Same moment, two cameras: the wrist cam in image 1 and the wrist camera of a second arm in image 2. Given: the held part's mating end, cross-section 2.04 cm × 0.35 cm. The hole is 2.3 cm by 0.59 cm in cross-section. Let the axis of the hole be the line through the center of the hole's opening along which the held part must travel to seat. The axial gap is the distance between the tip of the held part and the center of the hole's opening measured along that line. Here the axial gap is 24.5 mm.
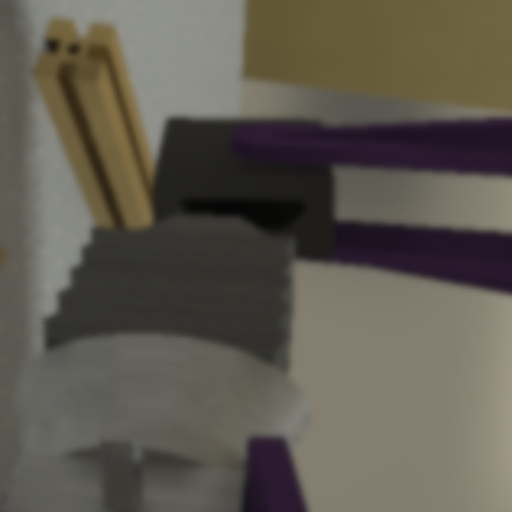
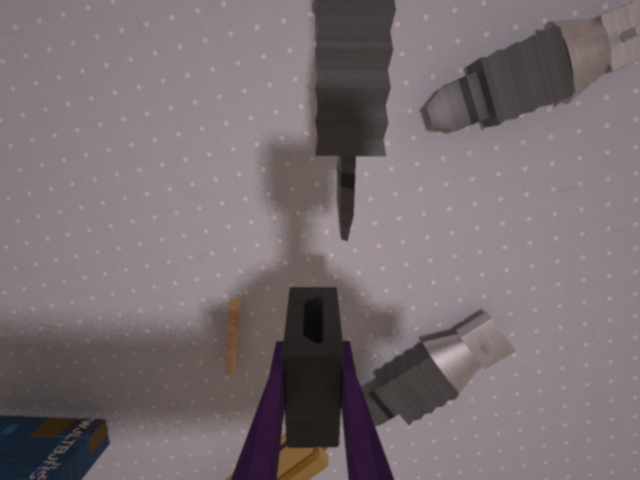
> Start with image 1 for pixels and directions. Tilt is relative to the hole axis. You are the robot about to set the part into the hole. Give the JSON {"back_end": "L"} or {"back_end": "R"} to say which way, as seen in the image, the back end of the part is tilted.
{"back_end": "L"}
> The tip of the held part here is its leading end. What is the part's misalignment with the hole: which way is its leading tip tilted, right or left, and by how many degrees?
Right, 4 degrees
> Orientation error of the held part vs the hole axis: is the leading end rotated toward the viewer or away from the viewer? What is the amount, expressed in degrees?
0°
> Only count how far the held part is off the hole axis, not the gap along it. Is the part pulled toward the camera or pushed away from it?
pulled
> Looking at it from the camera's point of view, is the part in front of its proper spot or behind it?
front
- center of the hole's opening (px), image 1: [243, 216]
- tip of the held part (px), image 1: [208, 220]
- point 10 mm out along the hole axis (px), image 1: [243, 237]
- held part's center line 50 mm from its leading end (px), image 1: [166, 375]
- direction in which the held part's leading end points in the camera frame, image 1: [0.16, -0.27, 0.95]
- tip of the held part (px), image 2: [343, 235]
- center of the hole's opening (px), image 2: [313, 316]
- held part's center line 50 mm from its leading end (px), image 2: [348, 39]
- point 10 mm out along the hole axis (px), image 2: [313, 288]
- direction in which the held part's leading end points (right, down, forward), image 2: [0.00, 0.94, 0.35]
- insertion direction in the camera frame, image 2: [-0.01, 0.91, 0.42]
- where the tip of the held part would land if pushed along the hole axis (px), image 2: [340, 305]
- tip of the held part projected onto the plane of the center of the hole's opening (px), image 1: [212, 171]
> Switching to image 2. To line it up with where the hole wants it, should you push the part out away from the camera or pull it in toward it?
Pull in
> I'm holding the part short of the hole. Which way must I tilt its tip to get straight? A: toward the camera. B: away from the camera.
B
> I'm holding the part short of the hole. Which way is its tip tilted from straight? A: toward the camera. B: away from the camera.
A
